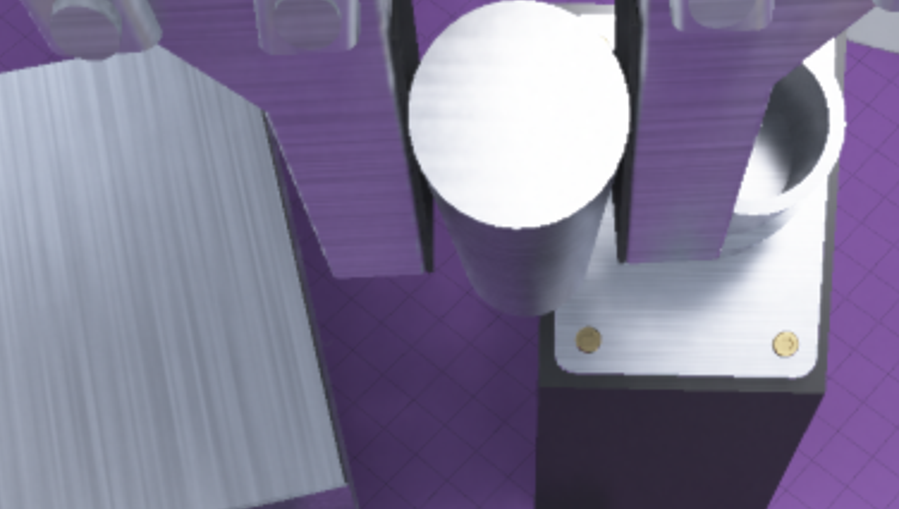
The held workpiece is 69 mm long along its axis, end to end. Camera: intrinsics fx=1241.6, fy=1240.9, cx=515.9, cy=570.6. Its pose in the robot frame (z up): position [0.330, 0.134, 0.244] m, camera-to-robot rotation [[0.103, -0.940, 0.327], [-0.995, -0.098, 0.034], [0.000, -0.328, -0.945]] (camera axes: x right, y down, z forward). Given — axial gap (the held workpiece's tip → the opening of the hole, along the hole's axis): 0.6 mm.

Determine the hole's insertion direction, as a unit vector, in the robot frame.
[0.47, 0.04, -0.88]

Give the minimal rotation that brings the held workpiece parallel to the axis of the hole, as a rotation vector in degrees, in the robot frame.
[1, -3, 0]

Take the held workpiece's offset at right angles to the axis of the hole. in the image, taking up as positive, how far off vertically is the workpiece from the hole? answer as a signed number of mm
-16.1 mm

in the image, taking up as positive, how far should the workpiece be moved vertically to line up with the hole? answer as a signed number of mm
+16.1 mm

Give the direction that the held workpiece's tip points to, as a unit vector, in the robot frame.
[0.43, 0.03, -0.90]

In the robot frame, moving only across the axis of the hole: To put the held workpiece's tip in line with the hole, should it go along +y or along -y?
-y

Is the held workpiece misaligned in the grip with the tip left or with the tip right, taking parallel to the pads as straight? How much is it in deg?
0 deg

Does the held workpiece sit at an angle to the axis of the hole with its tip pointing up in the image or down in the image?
Down

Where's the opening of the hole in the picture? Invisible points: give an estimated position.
(756, 124)

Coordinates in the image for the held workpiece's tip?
(526, 252)

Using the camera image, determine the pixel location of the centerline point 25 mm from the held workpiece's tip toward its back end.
(524, 218)

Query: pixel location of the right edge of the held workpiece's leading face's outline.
(589, 252)

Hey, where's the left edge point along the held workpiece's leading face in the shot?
(463, 252)

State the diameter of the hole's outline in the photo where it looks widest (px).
154

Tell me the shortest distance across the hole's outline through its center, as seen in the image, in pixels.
145

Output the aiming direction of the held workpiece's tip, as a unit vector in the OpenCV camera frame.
[0.02, -0.11, 0.99]

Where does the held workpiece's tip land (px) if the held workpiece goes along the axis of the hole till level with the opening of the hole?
(526, 252)
